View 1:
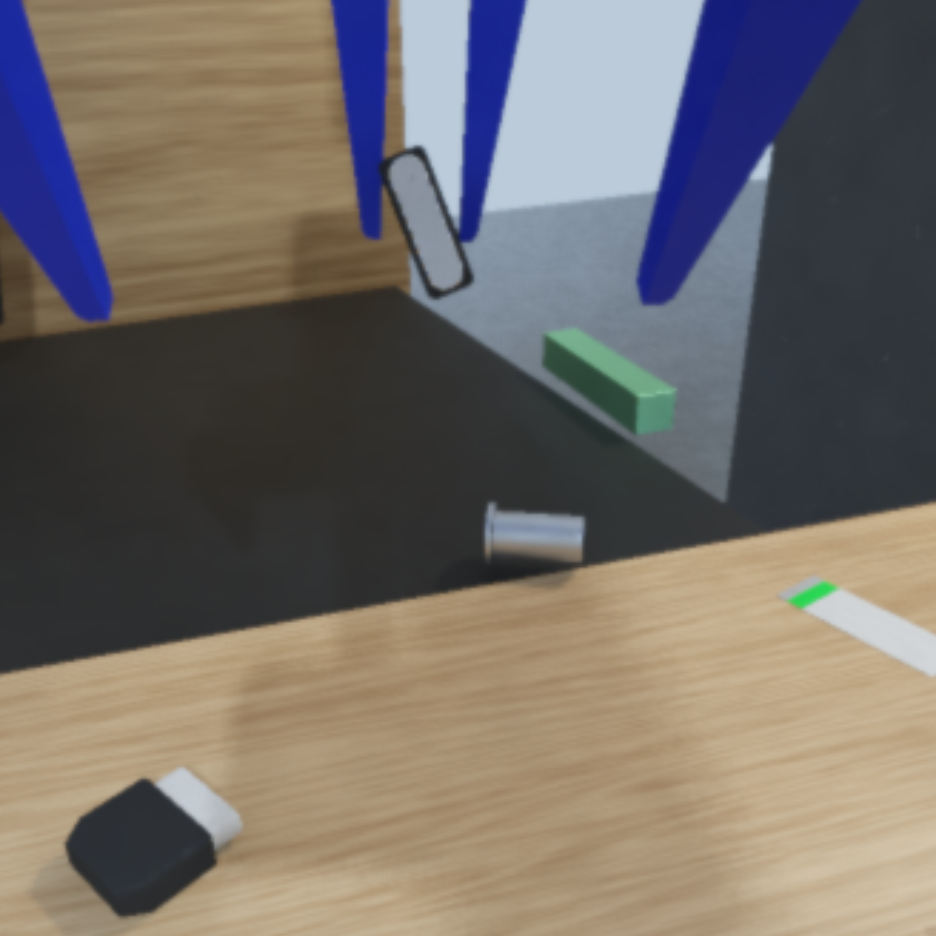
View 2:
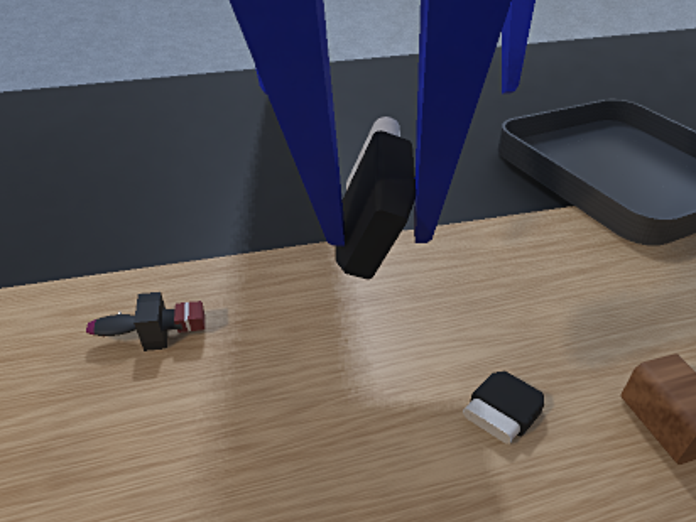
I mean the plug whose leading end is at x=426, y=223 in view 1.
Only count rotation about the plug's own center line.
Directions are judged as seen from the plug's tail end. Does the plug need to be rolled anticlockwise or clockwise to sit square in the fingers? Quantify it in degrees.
Anticlockwise, 24.1°
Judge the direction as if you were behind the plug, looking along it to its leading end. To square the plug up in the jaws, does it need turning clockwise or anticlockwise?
Anticlockwise
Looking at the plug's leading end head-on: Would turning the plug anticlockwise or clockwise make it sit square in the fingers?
Clockwise
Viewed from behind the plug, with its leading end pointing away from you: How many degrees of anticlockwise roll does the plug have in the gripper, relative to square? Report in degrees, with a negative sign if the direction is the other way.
-24.1
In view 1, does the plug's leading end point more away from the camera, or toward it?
Toward
